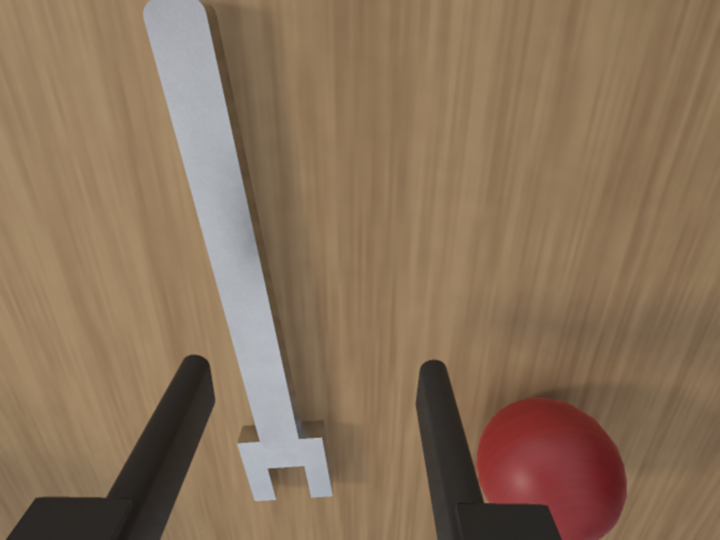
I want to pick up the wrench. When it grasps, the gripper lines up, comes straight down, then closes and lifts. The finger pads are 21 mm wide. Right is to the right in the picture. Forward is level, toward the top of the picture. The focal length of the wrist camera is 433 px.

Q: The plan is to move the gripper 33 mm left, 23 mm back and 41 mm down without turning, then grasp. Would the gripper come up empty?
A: Yes.

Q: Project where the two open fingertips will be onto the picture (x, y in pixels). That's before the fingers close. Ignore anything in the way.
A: [173, 354] and [322, 357]

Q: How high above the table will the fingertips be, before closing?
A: 17 mm
